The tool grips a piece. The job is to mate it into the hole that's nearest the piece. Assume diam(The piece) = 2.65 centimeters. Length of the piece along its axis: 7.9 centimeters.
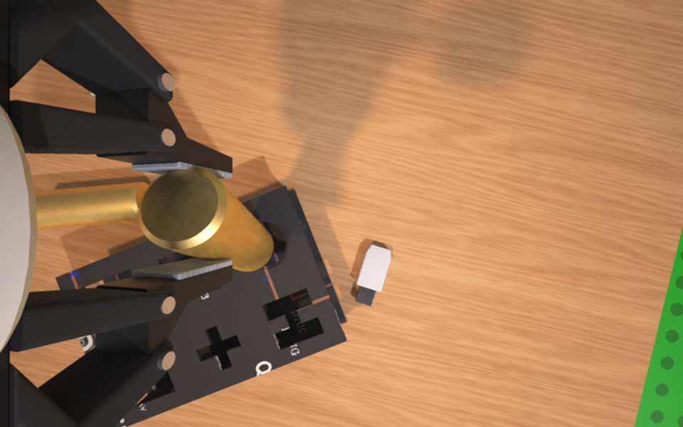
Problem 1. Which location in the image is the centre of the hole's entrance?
(263, 244)
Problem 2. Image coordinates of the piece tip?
(250, 247)
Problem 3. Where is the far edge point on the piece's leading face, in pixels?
(230, 254)
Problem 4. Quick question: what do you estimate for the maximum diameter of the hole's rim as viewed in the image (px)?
45 px
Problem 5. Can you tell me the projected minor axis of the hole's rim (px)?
44 px
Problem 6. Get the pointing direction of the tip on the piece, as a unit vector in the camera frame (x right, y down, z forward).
[-0.03, 0.27, 0.96]
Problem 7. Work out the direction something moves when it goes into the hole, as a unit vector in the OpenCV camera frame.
[0.02, 0.00, 1.00]
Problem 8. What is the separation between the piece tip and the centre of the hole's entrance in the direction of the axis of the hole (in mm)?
17.0 mm
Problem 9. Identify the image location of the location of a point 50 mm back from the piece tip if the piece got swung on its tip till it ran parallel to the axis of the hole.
(208, 262)
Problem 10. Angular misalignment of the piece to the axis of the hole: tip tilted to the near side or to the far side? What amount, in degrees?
far side, 8°
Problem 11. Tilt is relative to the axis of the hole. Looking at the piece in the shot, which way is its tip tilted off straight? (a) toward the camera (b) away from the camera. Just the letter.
b
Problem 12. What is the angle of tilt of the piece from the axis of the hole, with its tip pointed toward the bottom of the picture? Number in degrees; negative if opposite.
14
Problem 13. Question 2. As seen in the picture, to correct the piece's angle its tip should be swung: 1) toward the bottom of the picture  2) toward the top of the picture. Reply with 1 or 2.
2
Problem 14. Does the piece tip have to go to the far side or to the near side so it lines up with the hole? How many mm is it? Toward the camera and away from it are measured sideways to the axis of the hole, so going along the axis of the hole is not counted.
near side, 2.5 mm
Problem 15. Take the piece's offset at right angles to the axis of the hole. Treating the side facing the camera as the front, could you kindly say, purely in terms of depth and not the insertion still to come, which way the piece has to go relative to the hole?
Toward the front
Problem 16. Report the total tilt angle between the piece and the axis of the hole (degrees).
16°
